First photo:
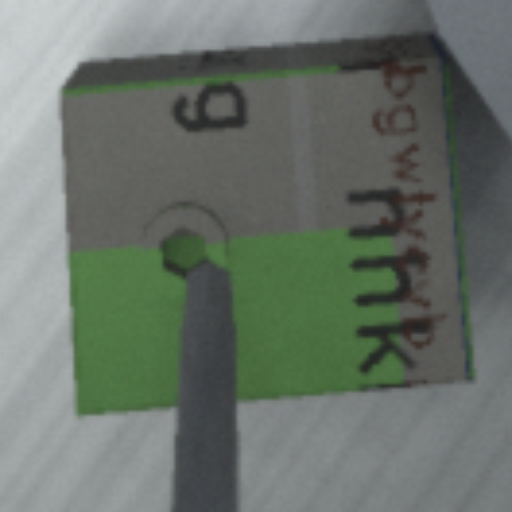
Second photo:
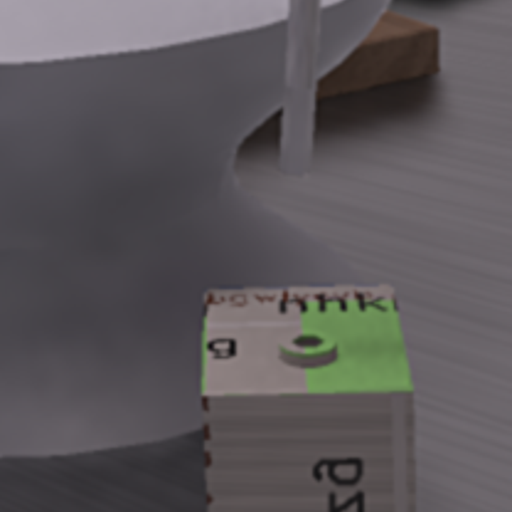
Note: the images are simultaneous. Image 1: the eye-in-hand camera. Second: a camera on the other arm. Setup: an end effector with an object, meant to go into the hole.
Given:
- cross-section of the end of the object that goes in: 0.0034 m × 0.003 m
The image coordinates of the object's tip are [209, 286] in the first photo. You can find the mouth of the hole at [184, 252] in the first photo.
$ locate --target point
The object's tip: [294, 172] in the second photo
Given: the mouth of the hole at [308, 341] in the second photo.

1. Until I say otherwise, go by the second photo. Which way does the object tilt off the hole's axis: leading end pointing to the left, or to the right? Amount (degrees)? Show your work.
Leading end at [294, 172]
10 mm back along its center line: [300, 84]
If it were straight, that would be at [291, 85]
The difference has a component of 8.6 px to the right
At about 9.23 px/mm, that's 8.6 / 9.23 = 0.9 mm
Its back end leans asin(0.9 / 10) = 5° that way, so its leading end points to the left
Final answer: left, 5°
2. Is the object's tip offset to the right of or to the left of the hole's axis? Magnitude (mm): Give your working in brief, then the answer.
Leading end at [294, 172], hole at [308, 341]
Gap along the axis ≈ 18.9 mm
Pushed straight in, it lands at [300, 332]
Its miss has a component of 7.0 px to the left
Scale that way ≈ 9.01 px/mm
Offset = 7.0 / 9.01 = 0.8 mm
Final answer: left, 0.8 mm
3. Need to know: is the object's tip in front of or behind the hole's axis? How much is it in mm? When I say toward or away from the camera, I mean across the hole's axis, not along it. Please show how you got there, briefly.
Leading end at [294, 172], hole at [308, 341]
Gap along the axis ≈ 18.9 mm
Pushed straight in, it lands at [300, 332]
Its miss has a component of 8.8 px away from the viewer
Scale that way ≈ 3.66 px/mm
Offset = 8.8 / 3.66 = 2.4 mm
Final answer: behind, 2.4 mm
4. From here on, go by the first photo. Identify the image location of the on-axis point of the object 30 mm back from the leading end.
[206, 438]
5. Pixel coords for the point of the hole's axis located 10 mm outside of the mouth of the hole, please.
[178, 277]
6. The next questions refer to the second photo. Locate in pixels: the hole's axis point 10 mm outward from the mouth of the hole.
[305, 256]
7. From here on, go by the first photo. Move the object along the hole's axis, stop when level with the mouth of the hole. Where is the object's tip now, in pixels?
[216, 239]
